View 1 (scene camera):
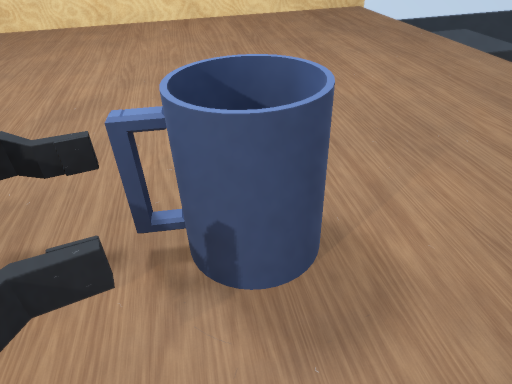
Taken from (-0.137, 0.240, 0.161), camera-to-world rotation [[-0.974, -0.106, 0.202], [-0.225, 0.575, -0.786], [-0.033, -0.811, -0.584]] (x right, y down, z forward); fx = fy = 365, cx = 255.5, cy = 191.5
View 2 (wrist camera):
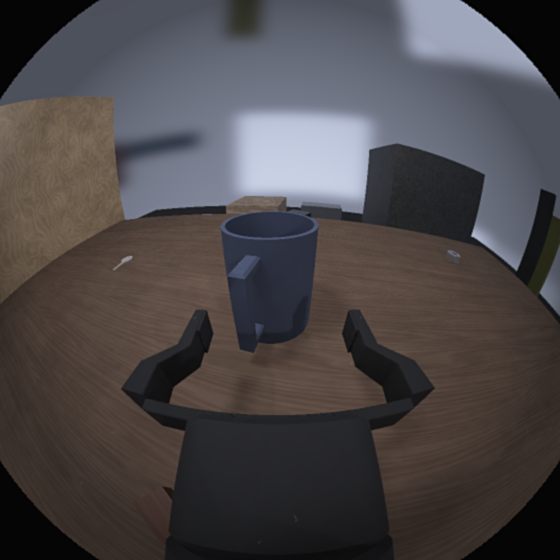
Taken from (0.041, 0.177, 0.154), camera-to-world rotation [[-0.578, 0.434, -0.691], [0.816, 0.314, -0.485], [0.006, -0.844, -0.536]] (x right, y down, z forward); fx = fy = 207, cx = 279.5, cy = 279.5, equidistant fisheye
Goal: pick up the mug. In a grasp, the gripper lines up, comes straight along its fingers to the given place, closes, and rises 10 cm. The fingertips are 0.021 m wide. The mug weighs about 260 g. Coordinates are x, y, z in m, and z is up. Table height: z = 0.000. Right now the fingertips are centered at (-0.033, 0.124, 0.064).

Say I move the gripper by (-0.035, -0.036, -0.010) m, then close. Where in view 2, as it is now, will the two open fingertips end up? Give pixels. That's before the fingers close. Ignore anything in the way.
(217, 289) and (317, 289)

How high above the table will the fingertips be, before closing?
0.054 m

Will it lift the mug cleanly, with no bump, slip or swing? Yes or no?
Yes
